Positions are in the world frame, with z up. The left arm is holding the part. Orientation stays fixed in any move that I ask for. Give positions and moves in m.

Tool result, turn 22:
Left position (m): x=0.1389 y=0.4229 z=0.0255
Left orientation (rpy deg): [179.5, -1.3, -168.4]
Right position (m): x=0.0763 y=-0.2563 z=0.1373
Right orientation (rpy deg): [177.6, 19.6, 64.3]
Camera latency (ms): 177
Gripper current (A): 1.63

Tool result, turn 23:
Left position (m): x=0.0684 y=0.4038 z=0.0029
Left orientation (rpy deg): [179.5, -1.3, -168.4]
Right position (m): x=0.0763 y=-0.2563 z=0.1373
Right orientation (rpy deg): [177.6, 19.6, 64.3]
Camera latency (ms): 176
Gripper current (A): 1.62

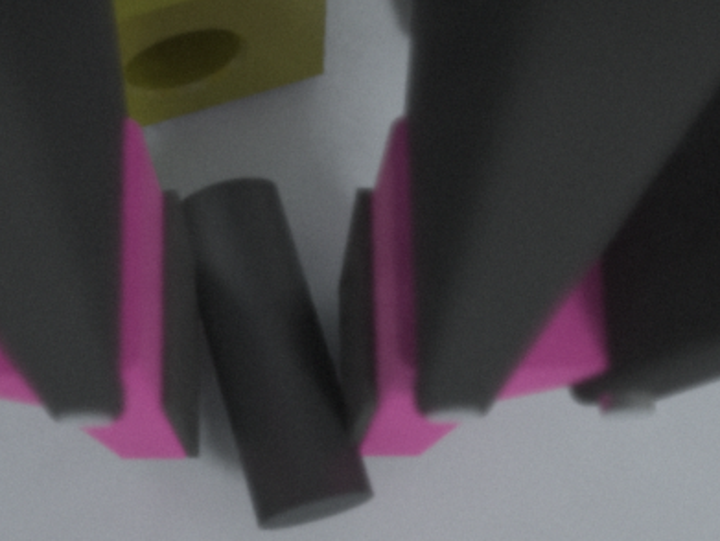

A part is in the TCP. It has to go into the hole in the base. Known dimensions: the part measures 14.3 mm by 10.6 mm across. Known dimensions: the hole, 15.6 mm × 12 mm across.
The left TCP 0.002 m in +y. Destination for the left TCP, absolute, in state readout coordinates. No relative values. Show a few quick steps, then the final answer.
Now at x=0.0684 y=0.4038 z=0.0029
Move by x=0.0000 y=0.0020 z=0.0000
x: 0.0684 + 0.0000 = 0.0684
y: 0.4038 + 0.0020 = 0.4058
z: 0.0029 + 0.0000 = 0.0029
Final answer: x=0.0684 y=0.4058 z=0.0029
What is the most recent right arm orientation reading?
[177.6, 19.6, 64.3]
